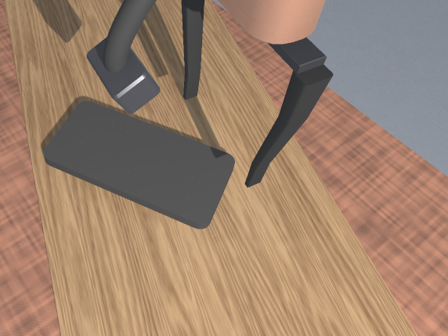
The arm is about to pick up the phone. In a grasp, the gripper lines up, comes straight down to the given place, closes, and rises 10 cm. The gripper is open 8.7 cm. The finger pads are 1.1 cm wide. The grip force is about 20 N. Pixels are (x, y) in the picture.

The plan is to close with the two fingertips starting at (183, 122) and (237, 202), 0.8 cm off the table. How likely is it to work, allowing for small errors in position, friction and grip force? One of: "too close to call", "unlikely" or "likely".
unlikely
